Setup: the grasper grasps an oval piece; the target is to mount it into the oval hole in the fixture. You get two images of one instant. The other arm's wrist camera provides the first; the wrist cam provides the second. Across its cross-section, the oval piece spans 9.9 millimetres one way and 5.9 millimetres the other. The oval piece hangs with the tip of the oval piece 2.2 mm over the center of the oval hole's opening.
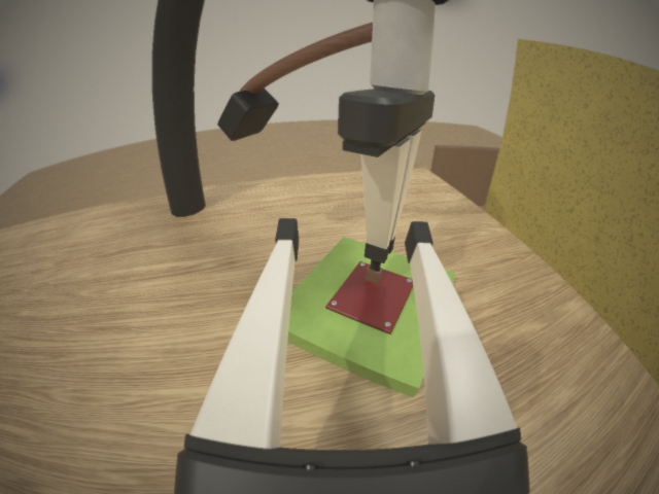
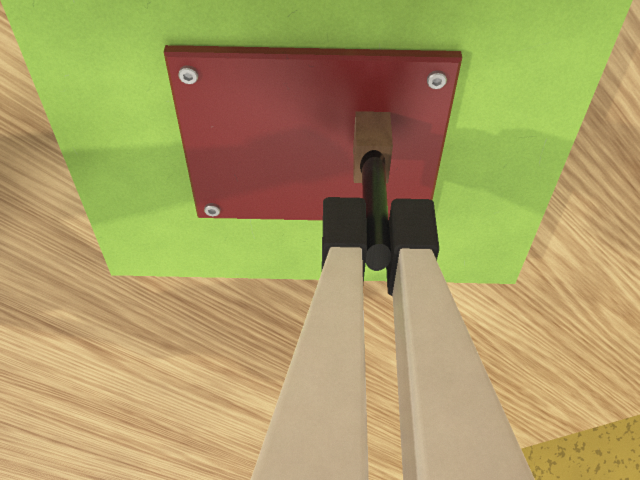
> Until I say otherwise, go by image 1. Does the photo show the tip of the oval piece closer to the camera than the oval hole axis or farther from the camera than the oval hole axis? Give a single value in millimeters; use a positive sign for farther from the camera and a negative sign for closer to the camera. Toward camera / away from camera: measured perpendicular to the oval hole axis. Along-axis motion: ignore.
0.1
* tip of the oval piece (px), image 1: x=375, y=266
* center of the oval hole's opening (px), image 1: x=374, y=268
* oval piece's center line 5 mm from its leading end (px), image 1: x=375, y=262
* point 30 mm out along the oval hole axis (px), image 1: x=378, y=242
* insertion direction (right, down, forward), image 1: [-0.02, 0.83, 0.56]
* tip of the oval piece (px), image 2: x=373, y=171
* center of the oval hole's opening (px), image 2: x=372, y=165
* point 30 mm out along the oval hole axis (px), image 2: x=376, y=258
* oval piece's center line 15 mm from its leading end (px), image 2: x=375, y=215
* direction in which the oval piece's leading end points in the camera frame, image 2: [0.02, -0.77, 0.64]
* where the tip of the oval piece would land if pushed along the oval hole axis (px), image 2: x=373, y=165
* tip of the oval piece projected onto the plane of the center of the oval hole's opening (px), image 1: x=374, y=268

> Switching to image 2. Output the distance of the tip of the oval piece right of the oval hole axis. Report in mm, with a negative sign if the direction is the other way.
0.1
